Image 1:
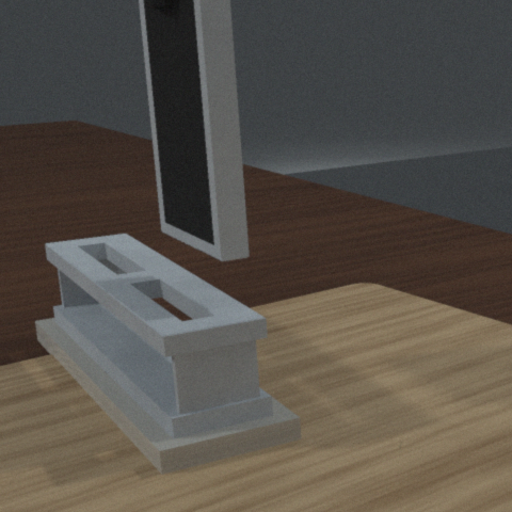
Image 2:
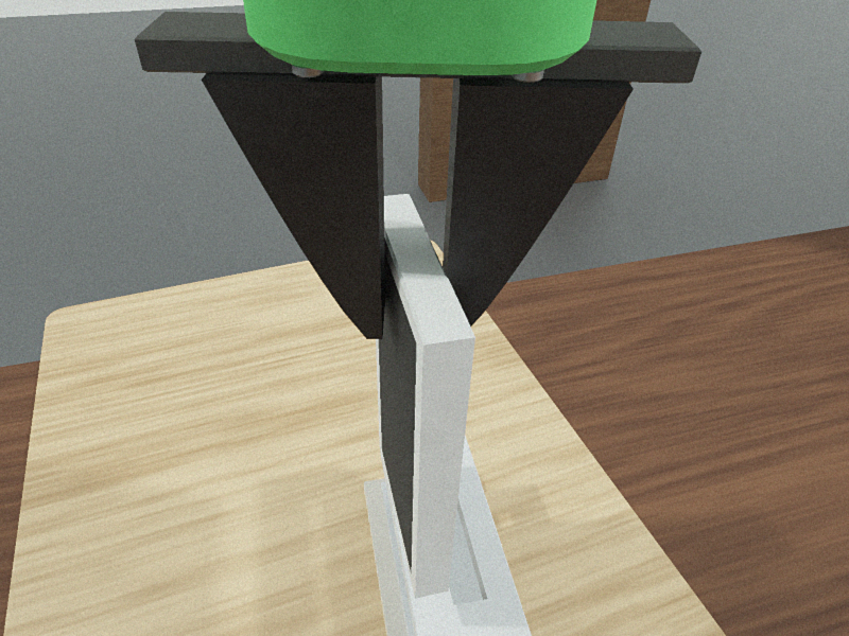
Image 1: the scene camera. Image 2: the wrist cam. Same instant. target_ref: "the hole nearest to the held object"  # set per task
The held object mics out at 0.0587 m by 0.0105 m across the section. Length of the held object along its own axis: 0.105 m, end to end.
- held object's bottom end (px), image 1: [203, 244]
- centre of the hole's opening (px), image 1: [170, 298]
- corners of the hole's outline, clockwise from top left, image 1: [129, 283], [159, 279], [215, 315], [182, 321]
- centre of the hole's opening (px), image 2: [449, 522]
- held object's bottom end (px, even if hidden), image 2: [410, 512]
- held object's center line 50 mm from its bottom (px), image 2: [412, 415]
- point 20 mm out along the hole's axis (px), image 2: [452, 490]
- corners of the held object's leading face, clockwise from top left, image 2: [381, 448], [405, 444], [445, 590], [416, 597]
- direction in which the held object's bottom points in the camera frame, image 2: [-0.01, 0.77, 0.64]
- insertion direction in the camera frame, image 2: [-0.01, 0.77, 0.64]
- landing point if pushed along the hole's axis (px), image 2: [409, 539]
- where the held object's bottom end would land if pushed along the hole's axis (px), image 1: [207, 289]
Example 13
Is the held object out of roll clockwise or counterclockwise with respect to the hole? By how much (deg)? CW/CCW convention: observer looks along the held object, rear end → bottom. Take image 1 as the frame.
counterclockwise, 2°
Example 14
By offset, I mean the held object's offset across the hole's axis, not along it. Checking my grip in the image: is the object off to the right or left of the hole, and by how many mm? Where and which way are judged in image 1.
Right, 13.5 mm
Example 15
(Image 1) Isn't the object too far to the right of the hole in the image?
Yes
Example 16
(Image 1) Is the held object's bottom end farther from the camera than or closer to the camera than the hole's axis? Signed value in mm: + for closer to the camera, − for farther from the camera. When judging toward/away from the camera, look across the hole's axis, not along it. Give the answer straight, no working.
-8.8
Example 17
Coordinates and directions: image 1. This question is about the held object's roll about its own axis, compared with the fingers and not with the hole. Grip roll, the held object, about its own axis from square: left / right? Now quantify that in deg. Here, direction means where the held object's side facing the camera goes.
right, 14°
